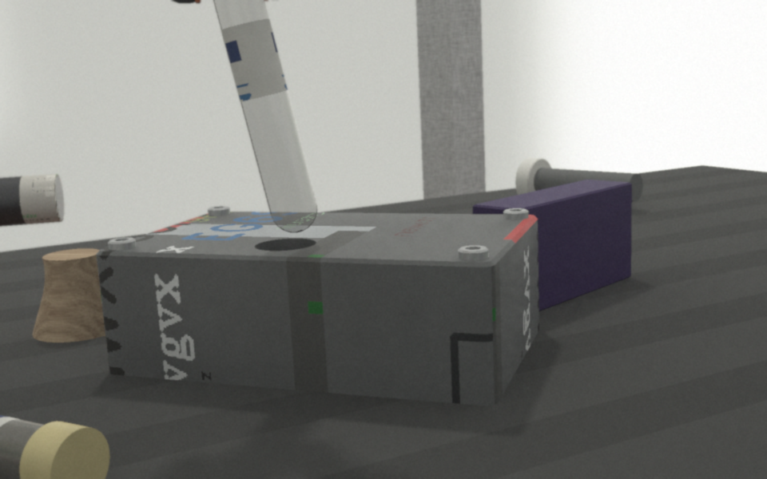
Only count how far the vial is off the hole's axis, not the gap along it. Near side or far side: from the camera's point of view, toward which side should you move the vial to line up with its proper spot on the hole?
Far side
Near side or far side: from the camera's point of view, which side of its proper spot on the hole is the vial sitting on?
Near side
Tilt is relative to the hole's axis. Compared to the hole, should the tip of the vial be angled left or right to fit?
Left.
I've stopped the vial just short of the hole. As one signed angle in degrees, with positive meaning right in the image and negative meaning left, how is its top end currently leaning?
-11°
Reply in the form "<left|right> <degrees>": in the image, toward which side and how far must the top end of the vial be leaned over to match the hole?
right 11
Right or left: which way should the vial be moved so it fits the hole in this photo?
left
